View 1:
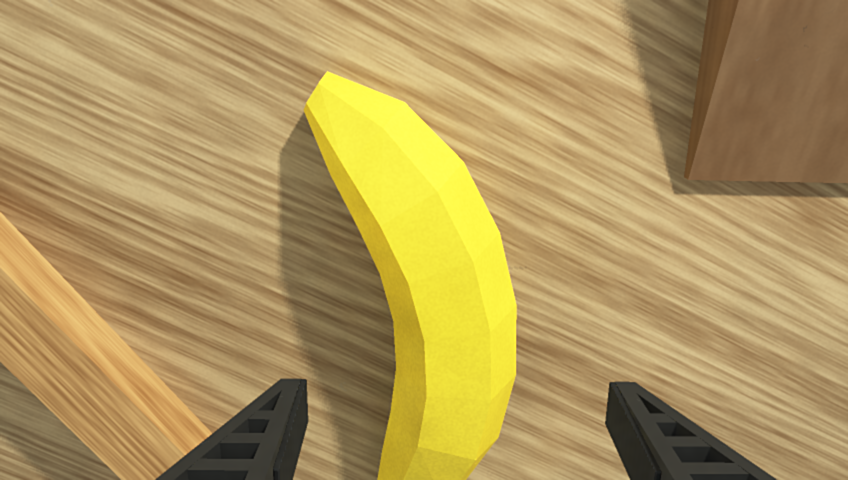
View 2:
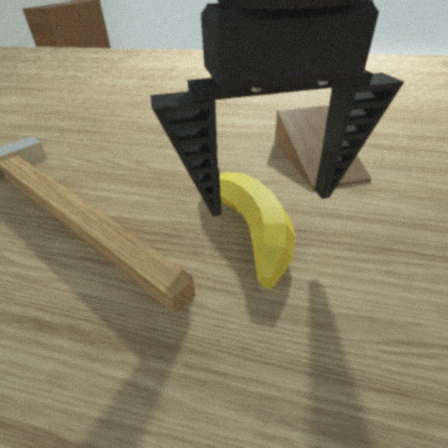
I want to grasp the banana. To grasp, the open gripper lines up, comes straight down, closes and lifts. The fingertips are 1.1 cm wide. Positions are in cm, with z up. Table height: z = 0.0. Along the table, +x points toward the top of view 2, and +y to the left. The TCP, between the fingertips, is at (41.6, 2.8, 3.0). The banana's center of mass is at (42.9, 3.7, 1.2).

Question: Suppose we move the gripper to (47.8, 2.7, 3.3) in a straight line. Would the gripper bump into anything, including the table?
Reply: No
